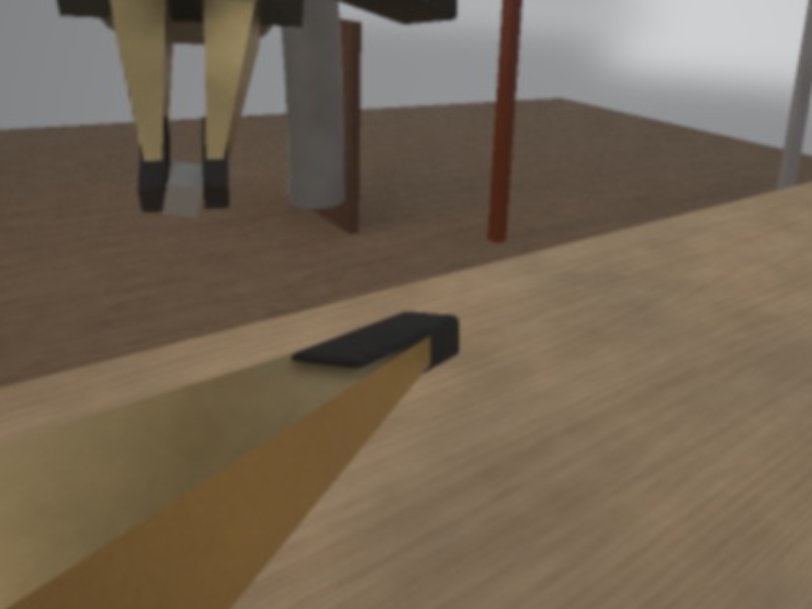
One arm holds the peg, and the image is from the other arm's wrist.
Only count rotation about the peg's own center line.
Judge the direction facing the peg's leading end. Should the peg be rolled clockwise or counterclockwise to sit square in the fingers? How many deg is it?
10 deg counterclockwise
